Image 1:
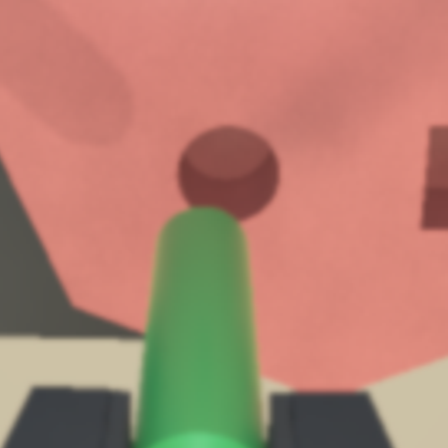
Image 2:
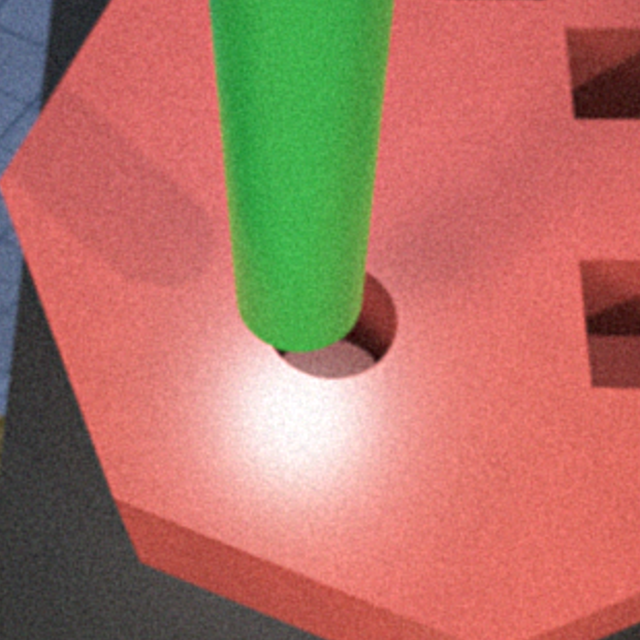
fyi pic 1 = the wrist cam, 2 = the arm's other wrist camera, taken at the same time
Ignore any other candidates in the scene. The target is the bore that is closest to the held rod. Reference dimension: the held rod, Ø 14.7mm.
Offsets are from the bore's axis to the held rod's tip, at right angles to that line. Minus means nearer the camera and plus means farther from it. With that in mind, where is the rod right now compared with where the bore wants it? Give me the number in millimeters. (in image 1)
+6.1 mm

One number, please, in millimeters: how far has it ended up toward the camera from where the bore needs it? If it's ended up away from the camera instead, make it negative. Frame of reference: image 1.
-6.1 mm

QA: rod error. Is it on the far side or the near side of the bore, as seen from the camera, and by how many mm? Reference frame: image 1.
Far side, 6.1 mm

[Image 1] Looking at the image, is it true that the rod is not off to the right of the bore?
Yes

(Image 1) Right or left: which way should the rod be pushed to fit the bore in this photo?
It should be pushed to the right.

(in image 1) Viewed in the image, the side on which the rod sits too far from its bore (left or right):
Left
